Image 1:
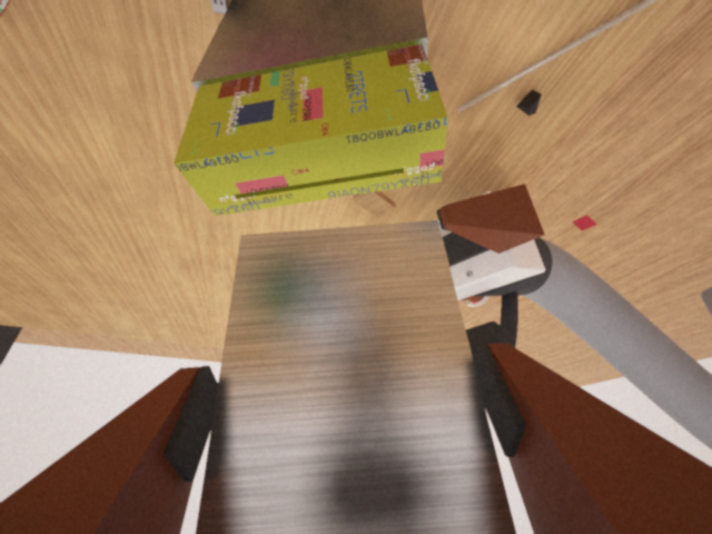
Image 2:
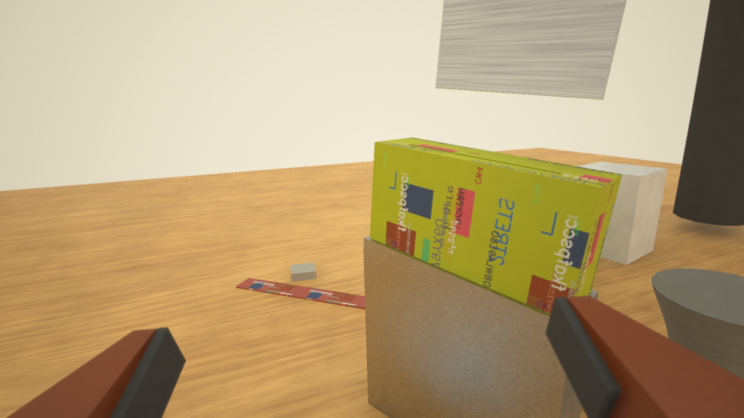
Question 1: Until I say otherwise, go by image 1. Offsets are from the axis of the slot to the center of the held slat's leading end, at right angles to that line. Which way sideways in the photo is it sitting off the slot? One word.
right
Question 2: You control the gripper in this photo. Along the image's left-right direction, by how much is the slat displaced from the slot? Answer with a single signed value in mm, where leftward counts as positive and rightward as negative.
-7.4 mm
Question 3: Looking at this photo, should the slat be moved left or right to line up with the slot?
It should be moved left.
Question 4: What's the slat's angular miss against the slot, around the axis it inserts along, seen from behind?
6 degrees clockwise
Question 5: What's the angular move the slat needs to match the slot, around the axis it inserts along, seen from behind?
6 degrees counterclockwise
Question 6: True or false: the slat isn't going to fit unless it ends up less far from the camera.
False
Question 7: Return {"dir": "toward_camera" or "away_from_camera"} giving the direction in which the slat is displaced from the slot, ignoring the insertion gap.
{"dir": "toward_camera"}
